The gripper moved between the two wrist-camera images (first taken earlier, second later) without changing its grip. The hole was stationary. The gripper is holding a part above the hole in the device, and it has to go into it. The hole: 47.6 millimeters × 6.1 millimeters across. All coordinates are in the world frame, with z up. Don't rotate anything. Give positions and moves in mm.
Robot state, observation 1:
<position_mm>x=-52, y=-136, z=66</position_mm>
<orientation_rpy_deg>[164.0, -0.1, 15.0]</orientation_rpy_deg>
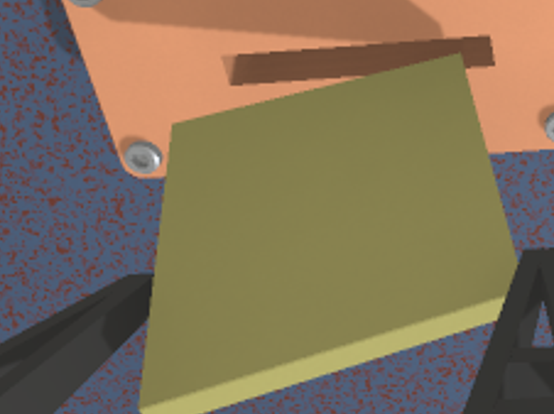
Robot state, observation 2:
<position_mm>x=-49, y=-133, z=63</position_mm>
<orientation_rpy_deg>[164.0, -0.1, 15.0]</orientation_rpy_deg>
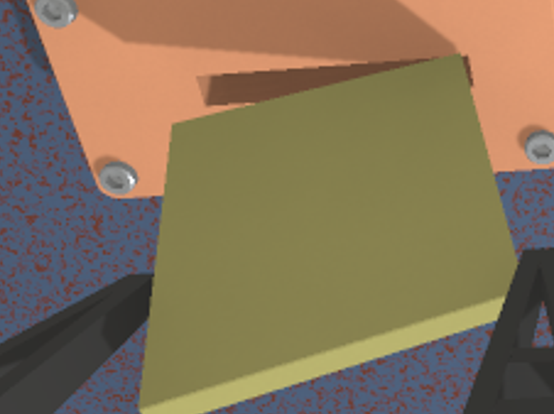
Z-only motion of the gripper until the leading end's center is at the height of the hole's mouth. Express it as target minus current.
x=0, y=0, z=-7
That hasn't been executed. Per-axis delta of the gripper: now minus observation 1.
x=3, y=3, z=-3
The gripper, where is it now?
x=-49, y=-133, z=63
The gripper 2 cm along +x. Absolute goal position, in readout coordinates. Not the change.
x=-29, y=-133, z=63
